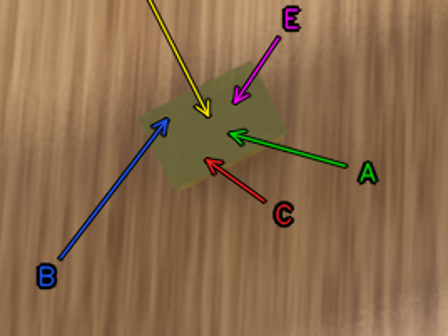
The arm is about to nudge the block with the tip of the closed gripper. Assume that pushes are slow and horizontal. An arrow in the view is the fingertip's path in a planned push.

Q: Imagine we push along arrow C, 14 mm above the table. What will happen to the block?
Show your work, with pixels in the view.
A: The push goes from [264, 201] to [207, 160].
In the view, it goes mostly left.
The center of mass is at [215, 129].
The push's line passes below the center of mass.
Pushing left, below the center of mass, turns it clockwise.
Answer: It slides, and turns clockwise by about 30° (seen from above).
